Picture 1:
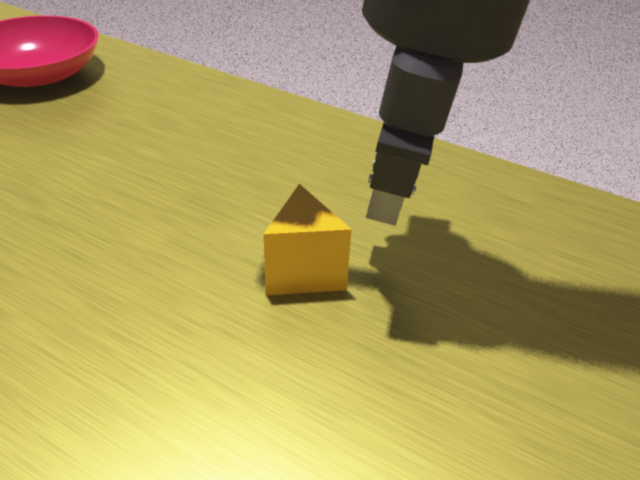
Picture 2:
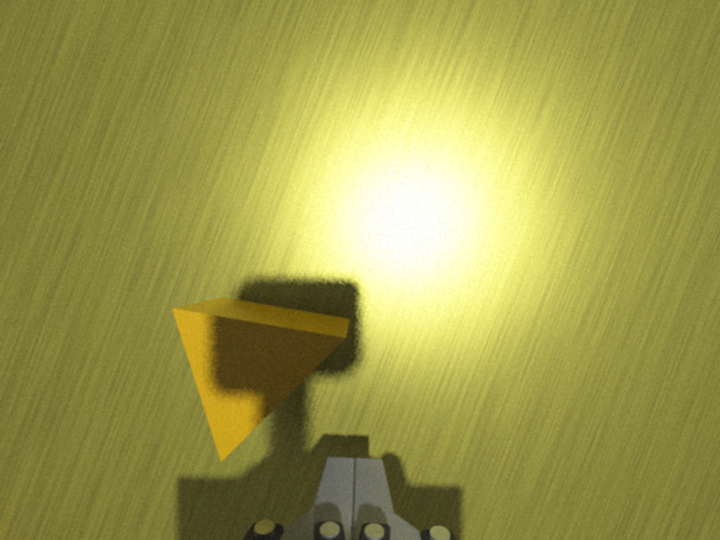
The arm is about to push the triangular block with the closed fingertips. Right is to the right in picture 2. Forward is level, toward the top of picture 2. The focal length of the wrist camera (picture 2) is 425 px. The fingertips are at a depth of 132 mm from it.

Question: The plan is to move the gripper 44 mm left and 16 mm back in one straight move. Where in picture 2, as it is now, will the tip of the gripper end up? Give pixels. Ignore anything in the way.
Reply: [212, 533]

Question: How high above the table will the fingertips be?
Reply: 29 mm

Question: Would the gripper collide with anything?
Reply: No
